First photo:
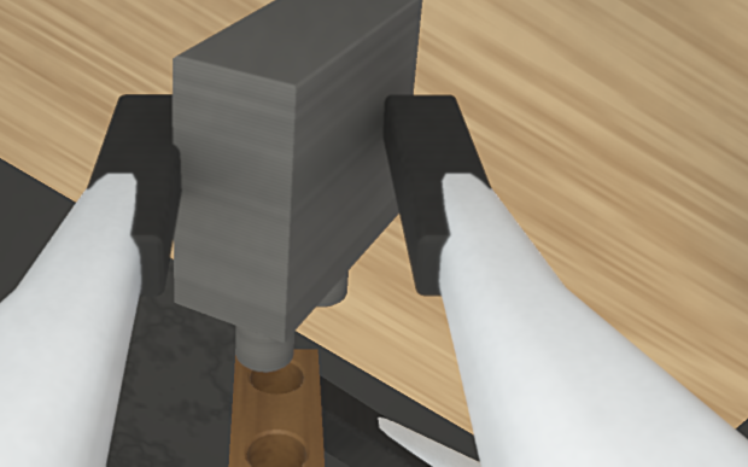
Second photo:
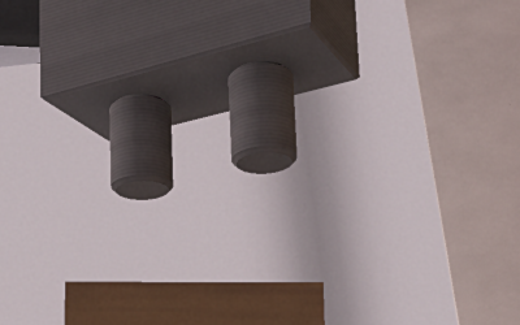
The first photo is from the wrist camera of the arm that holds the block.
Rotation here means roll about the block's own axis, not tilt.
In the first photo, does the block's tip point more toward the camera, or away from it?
Away
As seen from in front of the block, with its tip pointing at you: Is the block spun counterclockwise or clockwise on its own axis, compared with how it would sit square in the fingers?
Counterclockwise
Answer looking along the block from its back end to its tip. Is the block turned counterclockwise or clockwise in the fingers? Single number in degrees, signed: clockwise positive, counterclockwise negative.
+29
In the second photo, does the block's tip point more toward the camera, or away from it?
Toward
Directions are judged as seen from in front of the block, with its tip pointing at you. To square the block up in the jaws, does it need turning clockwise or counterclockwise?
Clockwise
